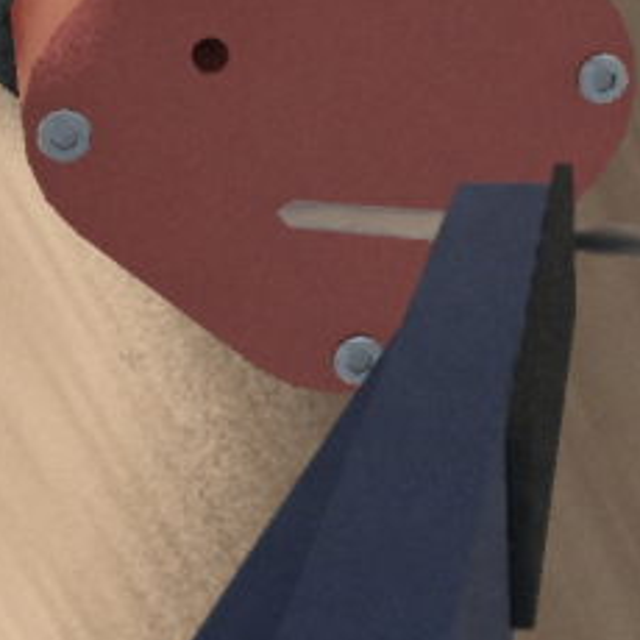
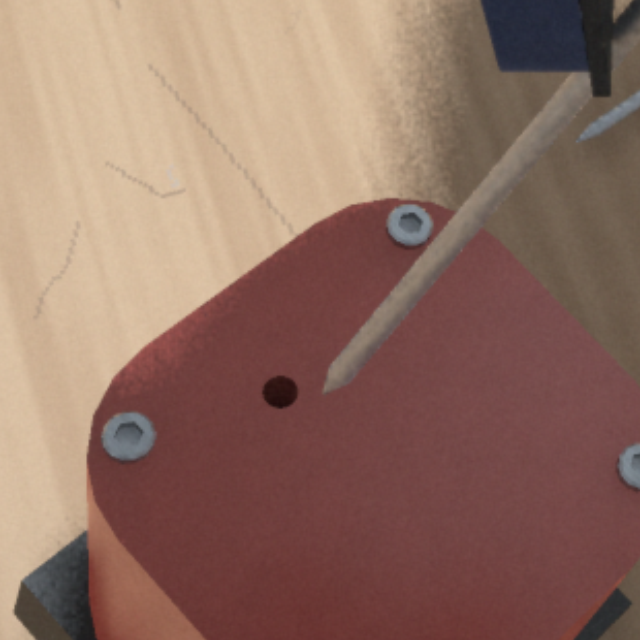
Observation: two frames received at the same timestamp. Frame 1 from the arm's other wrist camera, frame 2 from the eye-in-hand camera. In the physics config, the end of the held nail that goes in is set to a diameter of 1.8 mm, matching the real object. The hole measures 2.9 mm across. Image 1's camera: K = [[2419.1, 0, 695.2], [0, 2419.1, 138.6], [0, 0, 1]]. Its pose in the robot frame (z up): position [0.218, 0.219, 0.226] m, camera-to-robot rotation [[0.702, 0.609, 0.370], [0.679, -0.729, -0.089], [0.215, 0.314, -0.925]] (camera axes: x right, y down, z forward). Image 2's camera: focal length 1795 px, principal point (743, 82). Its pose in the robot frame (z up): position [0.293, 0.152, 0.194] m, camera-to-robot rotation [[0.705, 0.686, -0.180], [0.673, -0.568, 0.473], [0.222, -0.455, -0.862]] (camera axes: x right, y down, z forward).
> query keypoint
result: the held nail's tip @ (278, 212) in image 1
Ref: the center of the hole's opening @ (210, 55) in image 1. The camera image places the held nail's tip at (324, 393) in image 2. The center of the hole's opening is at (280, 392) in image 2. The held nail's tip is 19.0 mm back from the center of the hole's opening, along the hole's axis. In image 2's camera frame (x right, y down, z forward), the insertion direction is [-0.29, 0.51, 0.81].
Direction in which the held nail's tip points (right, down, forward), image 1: [-0.55, -0.01, 0.83]
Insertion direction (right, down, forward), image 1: [-0.28, -0.24, 0.93]
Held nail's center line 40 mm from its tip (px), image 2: (608, 53)
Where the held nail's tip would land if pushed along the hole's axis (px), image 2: (300, 480)
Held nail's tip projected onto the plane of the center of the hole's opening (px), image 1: (248, 146)
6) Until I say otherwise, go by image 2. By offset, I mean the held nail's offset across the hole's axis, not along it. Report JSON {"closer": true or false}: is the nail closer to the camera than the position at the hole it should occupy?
{"closer": true}
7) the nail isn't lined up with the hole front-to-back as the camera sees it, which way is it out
forward, toward the camera
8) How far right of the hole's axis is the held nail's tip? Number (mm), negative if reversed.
3.2
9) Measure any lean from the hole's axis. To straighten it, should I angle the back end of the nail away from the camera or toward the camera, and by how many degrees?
Toward the camera, 14 degrees
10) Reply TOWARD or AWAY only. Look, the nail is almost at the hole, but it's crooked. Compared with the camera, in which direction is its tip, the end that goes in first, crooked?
TOWARD
